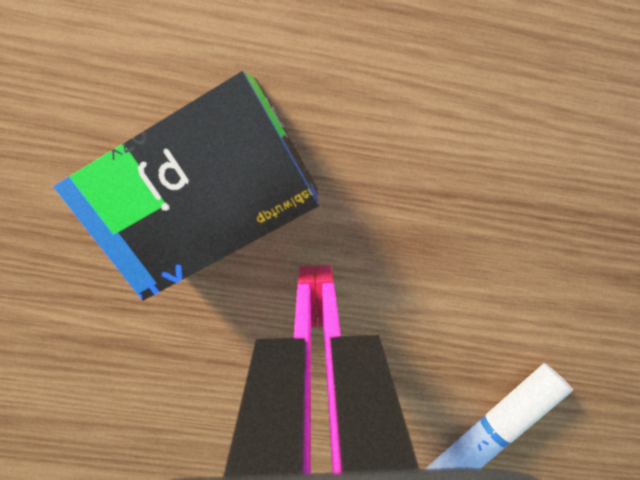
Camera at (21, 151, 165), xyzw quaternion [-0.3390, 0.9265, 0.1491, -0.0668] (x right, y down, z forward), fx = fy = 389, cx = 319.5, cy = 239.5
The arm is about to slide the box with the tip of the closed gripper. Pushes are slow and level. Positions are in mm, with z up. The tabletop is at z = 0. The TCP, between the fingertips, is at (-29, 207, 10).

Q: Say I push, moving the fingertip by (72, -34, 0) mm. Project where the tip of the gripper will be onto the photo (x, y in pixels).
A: (228, 113)

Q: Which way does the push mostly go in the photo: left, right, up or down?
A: up

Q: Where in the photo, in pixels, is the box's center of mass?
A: (201, 187)

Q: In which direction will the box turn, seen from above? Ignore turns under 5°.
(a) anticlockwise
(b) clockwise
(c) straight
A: a

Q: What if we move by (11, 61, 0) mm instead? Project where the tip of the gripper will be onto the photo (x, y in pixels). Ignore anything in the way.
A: (214, 364)

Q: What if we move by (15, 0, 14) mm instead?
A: (287, 282)
